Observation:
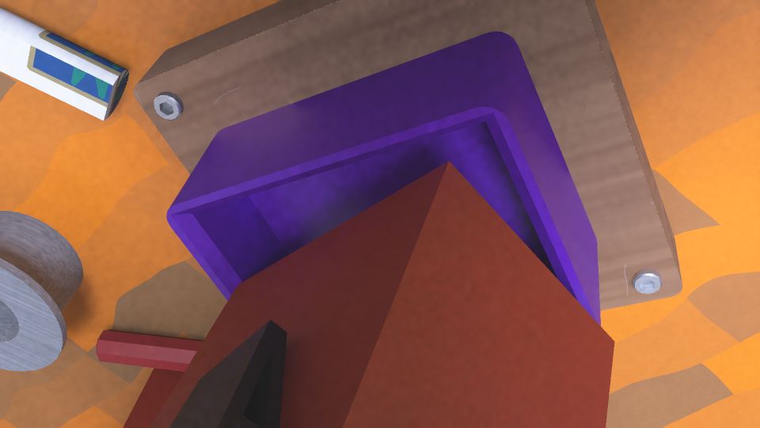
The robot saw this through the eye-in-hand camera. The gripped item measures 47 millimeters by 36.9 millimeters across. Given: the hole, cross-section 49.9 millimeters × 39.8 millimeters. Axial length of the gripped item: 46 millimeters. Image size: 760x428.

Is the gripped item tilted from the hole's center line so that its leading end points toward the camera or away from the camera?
Toward
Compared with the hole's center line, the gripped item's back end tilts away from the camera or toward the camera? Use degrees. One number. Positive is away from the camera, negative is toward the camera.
3
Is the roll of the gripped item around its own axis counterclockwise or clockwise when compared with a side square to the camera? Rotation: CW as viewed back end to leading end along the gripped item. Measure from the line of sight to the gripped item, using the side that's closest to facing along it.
Clockwise
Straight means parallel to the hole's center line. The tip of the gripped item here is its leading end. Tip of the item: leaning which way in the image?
Right
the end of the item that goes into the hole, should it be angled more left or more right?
left
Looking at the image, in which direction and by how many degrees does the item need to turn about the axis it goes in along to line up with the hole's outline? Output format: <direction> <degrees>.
clockwise 17
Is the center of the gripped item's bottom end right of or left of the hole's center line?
Right
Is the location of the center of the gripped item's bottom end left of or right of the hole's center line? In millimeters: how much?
Right, 5.8 mm
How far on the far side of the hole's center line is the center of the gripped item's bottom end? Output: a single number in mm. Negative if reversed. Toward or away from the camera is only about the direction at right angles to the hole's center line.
1.3
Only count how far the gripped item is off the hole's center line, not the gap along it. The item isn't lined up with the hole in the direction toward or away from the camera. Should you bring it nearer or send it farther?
Nearer
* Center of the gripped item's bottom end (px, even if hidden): (413, 307)
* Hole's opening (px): (382, 277)
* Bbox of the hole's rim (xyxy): [187, 129, 578, 383]
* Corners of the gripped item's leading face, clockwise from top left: (245, 283), (449, 164), (607, 335), (388, 410)
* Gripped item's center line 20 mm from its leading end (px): (375, 412)
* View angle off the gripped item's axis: 49°
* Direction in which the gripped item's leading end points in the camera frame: [0.29, -0.63, 0.72]
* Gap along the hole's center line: 3.5 mm
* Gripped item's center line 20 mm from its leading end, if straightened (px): (391, 412)
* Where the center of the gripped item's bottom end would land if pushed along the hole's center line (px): (417, 291)
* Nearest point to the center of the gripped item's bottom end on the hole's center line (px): (378, 292)
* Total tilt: 7°
